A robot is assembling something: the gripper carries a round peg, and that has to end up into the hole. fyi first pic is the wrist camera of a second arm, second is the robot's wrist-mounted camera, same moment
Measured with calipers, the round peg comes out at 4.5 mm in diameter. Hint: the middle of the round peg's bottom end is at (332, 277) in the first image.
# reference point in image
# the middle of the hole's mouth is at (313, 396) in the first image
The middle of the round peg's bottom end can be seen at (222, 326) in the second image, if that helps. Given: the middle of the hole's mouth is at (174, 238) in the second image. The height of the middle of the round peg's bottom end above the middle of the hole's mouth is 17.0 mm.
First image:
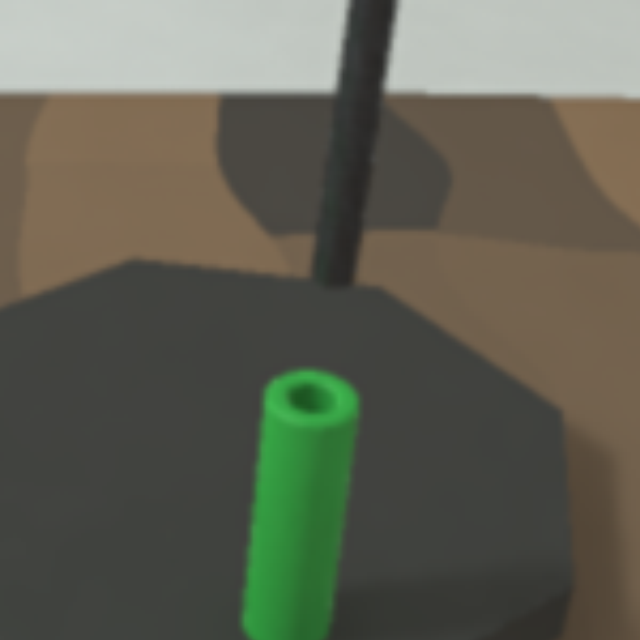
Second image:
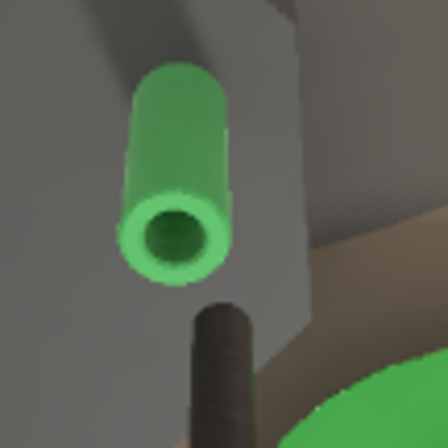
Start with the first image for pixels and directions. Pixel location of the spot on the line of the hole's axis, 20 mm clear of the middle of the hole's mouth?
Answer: (333, 229)
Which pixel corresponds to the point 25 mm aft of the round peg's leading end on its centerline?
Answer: (367, 43)
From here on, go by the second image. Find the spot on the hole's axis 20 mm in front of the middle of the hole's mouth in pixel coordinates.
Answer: (169, 353)
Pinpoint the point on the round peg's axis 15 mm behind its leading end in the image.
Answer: (222, 426)
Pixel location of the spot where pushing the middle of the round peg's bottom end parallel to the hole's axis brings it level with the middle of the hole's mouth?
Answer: (220, 231)
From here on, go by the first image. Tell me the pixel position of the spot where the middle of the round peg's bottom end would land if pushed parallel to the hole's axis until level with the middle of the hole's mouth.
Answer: (315, 419)
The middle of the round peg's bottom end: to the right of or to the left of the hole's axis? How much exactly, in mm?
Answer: right, 1 mm
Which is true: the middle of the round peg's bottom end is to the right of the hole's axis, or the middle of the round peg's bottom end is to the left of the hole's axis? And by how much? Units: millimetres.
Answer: right, 1 mm
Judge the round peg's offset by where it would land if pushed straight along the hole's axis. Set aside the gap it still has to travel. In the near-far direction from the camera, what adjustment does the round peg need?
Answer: Move it farther from the camera.
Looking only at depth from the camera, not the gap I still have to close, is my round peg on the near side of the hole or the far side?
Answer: It's on the near side.
